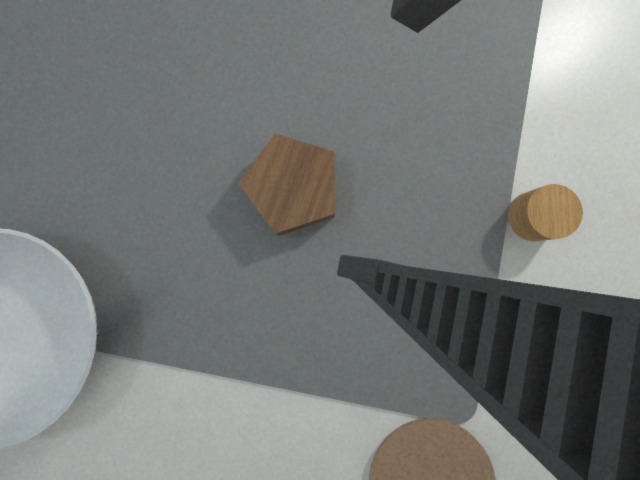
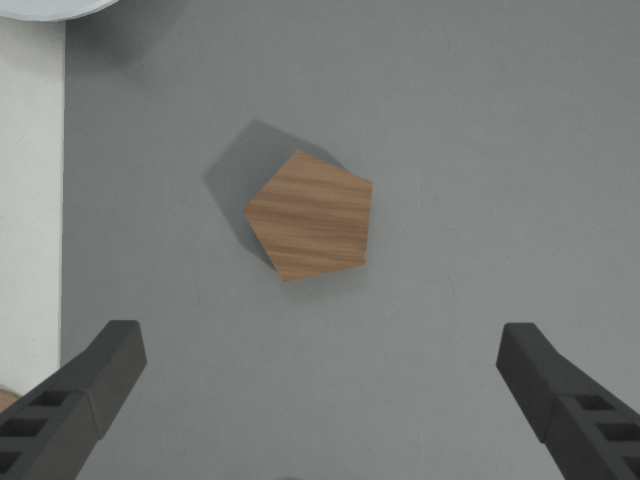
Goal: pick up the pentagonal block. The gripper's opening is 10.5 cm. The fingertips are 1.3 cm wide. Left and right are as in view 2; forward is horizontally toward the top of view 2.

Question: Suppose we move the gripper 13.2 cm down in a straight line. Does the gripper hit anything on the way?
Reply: Yes
